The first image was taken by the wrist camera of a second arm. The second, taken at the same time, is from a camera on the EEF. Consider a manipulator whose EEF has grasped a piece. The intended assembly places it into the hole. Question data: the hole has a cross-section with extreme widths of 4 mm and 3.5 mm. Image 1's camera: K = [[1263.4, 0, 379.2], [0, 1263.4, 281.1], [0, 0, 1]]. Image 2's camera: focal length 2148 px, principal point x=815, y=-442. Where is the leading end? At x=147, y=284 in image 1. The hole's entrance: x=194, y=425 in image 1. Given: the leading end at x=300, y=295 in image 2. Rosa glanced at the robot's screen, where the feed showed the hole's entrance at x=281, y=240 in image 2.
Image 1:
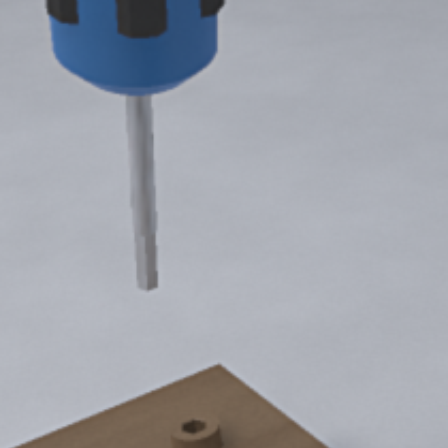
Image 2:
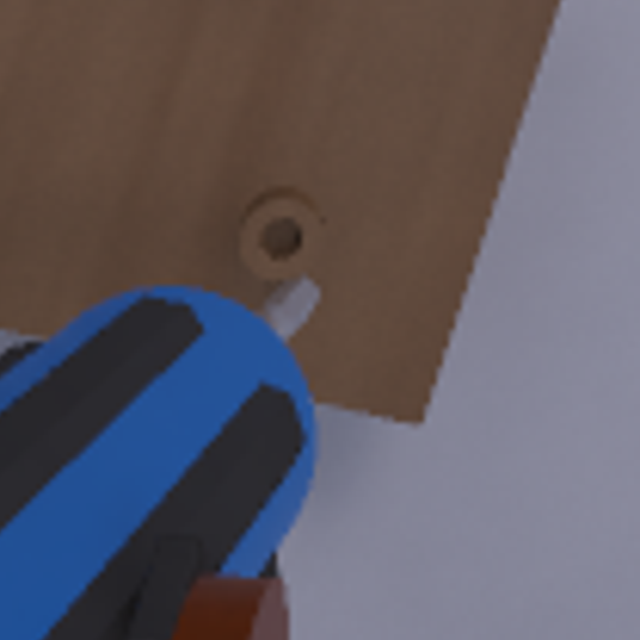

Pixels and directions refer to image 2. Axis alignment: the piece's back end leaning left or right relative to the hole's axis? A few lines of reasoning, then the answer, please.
Leading end at x=300, y=295
50 mm back along its center line: x=107, y=506
If it were straight, that would be at x=315, y=584
The difference has a component of 207.3 px left
At about 17.69 px/mm, that's 207.3 / 17.69 = 11.7 mm
Its back end leans asin(11.7 / 50) = 14° that way, so its leading end points right
Answer: Left
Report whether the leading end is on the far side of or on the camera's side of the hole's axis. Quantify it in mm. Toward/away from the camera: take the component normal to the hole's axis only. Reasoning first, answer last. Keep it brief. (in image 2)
Image 2: leading end at x=300, y=295, hole at x=281, y=240
Image 1: leading end at x=147, y=284, hole at x=194, y=425
Let g be the gap along the axis, d the offset away from image 2's camera, and s the offset to the right in image 2
s ≈ 1.5 mm
In image 2 it looks 4.4 mm out along the axis: 0.3 g + 0.95 d - 0.01 s = 4.4
In image 1 it looks 20.5 mm out along the axis: 0.84 g + 0.39 d + 0.39 s = 20.5
Solving: g = 25.3 mm, d = -3.3 mm
Answer: 3.3 mm to the camera's side
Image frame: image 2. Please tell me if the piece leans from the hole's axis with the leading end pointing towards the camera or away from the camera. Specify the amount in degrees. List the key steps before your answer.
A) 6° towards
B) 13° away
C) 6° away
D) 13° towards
Leading end at x=300, y=295
50 mm back along its center line: x=107, y=506
If it were straight, that would be at x=315, y=584
The difference has a component of 94.9 px towards the camera
At about 16.87 px/mm, that's 94.9 / 16.87 = 5.6 mm
Its back end leans asin(5.6 / 50) = 6° that way, so its leading end points away from the camera
Answer: C
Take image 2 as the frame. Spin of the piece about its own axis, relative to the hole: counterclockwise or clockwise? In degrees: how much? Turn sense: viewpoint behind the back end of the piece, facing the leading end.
Can't tell exactly from this view: somewhere between 12° clockwise and 17° counterclockwise. A closer look or another angle would help.
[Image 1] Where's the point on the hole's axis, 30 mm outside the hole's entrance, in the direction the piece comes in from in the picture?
x=167, y=247
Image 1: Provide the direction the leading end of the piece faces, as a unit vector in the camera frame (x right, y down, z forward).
[-0.08, 0.76, 0.65]
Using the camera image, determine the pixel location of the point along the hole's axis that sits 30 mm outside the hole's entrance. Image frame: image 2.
x=284, y=360
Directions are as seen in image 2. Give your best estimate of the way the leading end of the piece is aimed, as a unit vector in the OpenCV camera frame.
[-0.01, 0.09, 1.00]
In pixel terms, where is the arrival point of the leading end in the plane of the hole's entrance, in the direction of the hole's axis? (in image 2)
x=296, y=201
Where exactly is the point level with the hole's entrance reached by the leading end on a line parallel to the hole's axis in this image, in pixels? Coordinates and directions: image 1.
x=171, y=434
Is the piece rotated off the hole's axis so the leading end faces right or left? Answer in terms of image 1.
Left
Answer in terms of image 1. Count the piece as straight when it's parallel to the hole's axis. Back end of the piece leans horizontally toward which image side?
Right
